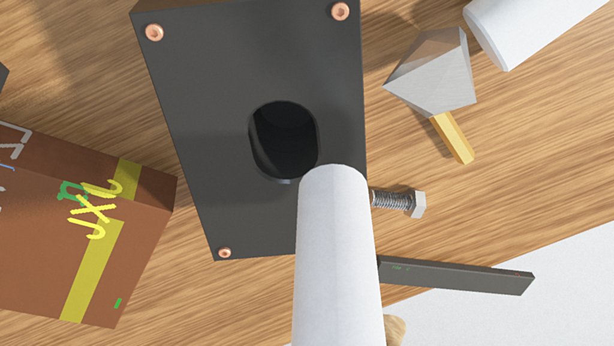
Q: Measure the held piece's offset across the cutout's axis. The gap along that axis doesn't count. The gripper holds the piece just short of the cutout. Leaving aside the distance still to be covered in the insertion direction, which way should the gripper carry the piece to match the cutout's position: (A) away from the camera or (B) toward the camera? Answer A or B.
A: B

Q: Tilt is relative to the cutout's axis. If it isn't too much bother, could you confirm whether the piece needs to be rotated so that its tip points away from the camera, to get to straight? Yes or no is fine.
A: Yes

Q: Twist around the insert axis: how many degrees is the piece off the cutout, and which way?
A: 3°, clockwise

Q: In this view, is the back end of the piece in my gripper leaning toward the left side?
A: Yes

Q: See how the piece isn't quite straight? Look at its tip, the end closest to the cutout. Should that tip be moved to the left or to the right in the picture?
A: Left

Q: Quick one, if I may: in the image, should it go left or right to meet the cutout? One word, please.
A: left
